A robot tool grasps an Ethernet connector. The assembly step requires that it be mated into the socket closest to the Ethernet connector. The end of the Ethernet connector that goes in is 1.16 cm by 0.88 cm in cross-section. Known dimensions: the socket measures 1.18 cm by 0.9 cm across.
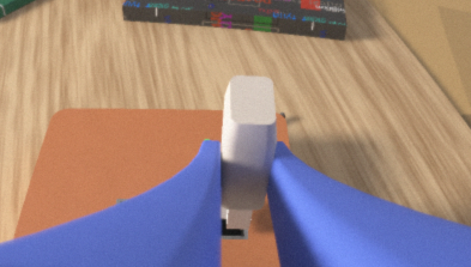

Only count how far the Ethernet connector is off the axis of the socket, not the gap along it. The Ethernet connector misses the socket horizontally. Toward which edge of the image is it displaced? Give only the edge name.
right

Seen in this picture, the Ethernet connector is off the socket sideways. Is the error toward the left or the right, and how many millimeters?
Toward the right, 1.3 mm

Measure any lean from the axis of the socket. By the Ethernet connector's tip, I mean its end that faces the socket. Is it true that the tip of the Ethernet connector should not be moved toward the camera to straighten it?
No

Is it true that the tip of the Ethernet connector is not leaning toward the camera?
Yes

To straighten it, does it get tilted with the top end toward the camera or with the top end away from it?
Top away

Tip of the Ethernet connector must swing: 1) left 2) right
2
